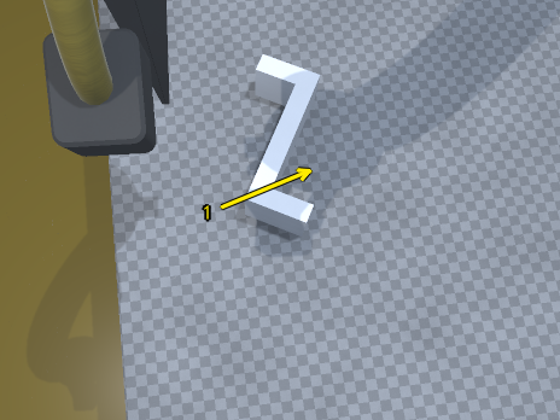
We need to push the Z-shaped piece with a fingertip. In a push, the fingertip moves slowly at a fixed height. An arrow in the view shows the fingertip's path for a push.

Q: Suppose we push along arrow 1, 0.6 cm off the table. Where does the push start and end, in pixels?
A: From (222, 206) to (309, 170)

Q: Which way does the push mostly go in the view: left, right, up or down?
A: right

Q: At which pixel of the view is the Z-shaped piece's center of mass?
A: (282, 145)

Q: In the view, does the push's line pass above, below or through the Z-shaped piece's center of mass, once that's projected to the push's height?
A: Below it

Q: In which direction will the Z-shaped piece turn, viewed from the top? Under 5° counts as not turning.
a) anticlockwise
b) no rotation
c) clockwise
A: a
